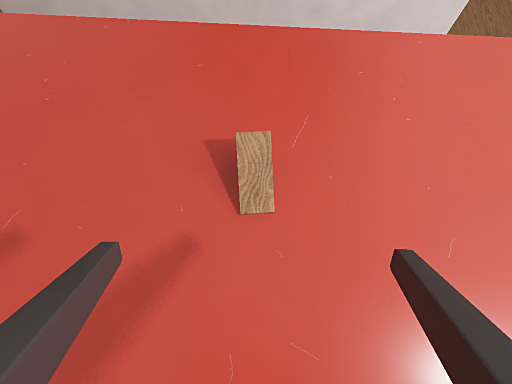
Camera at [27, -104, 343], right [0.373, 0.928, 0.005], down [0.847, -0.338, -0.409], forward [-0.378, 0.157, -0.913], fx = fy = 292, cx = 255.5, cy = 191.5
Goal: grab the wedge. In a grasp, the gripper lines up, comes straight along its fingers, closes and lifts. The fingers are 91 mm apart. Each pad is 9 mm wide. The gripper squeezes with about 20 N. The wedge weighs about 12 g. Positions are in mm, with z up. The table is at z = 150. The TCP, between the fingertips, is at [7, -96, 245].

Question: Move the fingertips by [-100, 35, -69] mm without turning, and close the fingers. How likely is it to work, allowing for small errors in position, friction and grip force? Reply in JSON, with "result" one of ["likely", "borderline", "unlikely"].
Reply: {"result": "borderline"}
